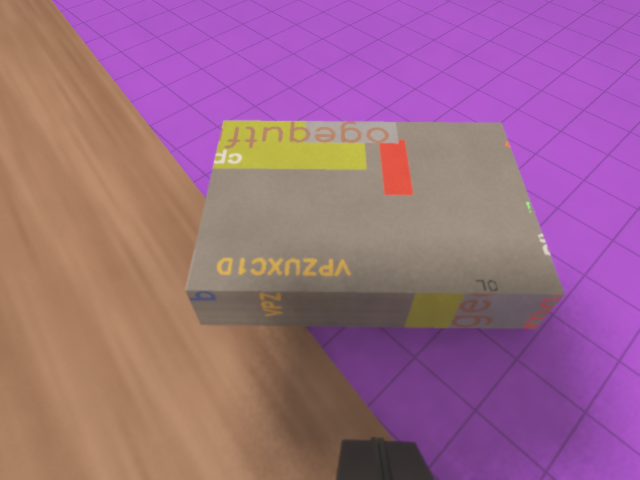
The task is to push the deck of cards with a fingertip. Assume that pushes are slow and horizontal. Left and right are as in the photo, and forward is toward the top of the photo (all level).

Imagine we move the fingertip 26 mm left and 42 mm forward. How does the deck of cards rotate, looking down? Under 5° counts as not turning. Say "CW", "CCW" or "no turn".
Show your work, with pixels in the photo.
The push goes from [376, 455] to [257, 269].
In the photo, it goes mostly up.
The center of mass is at [364, 214]. Projected to the push's height, it's at [365, 209].
The push's line passes left of the center of mass.
Pushing up, left of the center of mass, turns it clockwise.
Answer: CW

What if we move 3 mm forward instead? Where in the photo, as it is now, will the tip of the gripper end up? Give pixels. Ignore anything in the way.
[375, 440]
